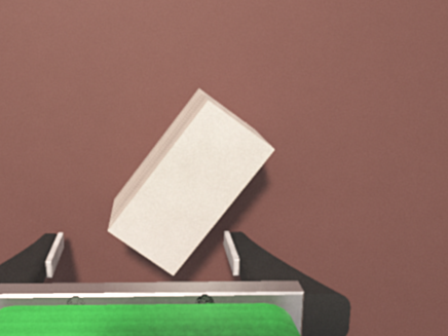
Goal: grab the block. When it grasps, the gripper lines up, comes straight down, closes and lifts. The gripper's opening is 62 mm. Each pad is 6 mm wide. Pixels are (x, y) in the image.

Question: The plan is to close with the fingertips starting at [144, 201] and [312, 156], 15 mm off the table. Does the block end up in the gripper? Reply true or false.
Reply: false
